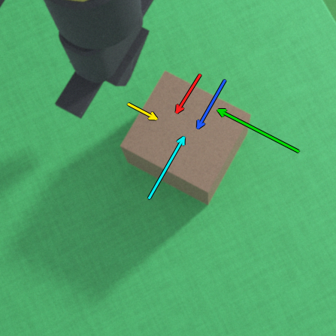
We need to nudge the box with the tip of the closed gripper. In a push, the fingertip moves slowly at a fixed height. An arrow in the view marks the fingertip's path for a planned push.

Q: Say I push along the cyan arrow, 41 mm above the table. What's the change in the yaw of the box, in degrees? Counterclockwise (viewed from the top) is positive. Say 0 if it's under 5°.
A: 0
